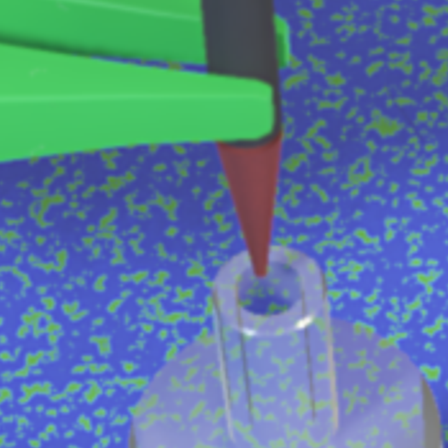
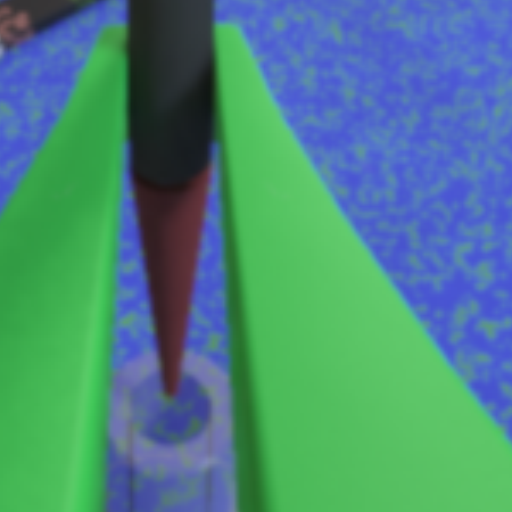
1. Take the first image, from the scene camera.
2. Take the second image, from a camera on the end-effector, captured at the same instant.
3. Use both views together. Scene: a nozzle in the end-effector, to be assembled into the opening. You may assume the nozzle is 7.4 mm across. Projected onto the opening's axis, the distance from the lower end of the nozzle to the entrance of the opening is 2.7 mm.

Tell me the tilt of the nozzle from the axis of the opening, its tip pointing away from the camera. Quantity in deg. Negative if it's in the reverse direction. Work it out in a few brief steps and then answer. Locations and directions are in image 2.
If it were straight, the nozzle would be seen about 42° from end-on
It's seen about 43° from end-on
Its tail end leans 43 - 42 = 1° away from the camera, so its tip points towards the camera
=> -1
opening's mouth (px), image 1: (268, 288)
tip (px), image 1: (260, 272)
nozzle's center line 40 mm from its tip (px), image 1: (239, 28)
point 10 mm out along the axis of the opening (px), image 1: (262, 232)
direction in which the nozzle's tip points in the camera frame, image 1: [-0.02, 0.67, 0.74]
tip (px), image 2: (170, 390)
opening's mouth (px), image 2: (170, 406)
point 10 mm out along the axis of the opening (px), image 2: (170, 320)
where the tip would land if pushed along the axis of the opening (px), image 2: (170, 413)
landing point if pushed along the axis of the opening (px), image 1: (262, 287)
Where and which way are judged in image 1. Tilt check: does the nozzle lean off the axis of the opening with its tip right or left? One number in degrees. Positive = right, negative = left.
-1
